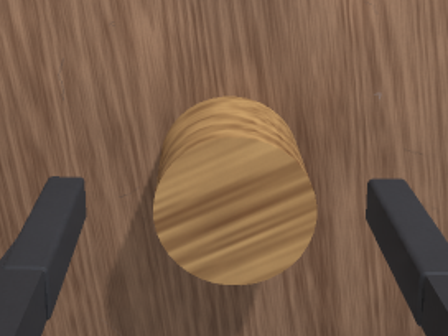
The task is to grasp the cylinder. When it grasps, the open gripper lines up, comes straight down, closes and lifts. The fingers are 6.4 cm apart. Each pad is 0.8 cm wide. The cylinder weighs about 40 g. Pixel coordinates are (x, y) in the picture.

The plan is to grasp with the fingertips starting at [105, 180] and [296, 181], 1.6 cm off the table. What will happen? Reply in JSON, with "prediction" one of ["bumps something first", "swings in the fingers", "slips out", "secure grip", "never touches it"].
{"prediction": "bumps something first"}
